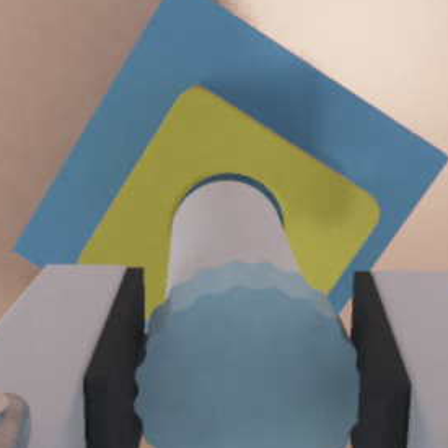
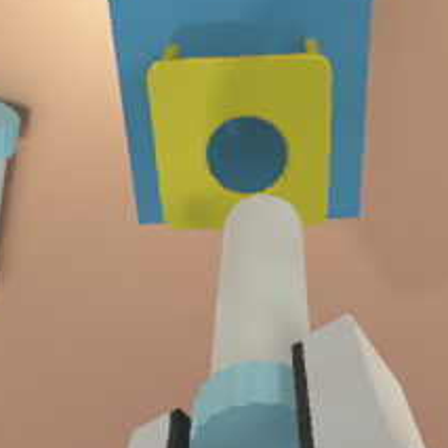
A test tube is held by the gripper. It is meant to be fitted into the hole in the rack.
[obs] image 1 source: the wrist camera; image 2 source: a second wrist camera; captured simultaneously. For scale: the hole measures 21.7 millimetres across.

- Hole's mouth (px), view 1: (229, 228)
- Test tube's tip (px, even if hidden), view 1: (226, 233)
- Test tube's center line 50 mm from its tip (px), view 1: (239, 324)
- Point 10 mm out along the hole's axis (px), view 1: (229, 241)
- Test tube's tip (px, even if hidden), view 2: (263, 228)
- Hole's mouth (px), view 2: (246, 158)
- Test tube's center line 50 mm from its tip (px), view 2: (261, 363)
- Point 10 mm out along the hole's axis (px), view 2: (246, 173)
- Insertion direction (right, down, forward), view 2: [0.01, -0.59, 0.81]
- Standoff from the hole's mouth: 30.2 mm
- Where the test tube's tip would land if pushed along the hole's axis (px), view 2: (262, 177)
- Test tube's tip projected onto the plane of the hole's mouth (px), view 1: (227, 194)
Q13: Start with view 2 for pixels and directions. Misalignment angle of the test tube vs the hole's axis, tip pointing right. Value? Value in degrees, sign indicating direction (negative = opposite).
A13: 1
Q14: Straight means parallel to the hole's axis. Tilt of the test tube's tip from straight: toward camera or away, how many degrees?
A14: Toward, 3°
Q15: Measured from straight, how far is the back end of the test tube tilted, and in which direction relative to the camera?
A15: 3°, away from the camera
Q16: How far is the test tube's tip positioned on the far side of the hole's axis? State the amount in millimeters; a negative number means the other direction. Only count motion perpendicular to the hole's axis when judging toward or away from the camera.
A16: 5.3
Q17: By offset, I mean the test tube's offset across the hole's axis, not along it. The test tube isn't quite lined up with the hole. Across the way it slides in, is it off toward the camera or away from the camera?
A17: away
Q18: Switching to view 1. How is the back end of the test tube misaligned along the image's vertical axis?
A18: Tilted up
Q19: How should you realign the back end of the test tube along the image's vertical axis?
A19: Tilt it down
